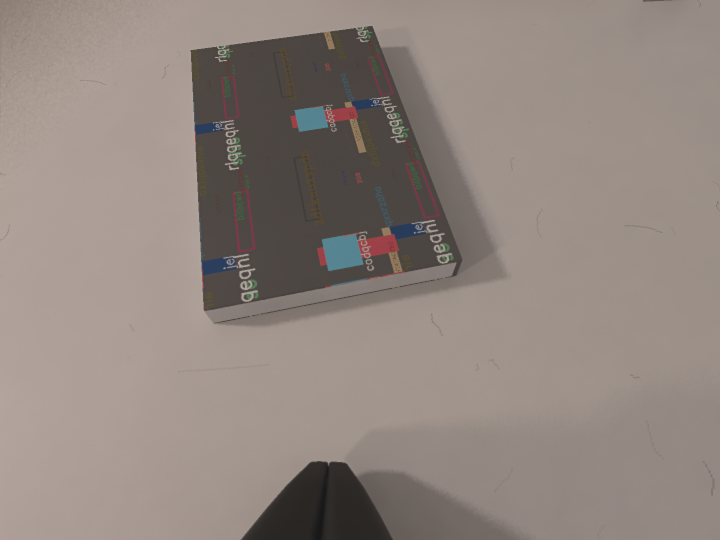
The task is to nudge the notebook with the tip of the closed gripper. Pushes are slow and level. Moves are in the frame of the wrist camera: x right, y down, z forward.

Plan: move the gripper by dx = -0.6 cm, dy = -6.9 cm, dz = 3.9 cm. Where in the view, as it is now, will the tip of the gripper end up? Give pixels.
(319, 244)

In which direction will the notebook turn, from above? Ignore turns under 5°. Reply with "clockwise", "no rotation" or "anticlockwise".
no rotation

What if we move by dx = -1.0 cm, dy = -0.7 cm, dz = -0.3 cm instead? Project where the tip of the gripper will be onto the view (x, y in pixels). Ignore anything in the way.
(293, 447)
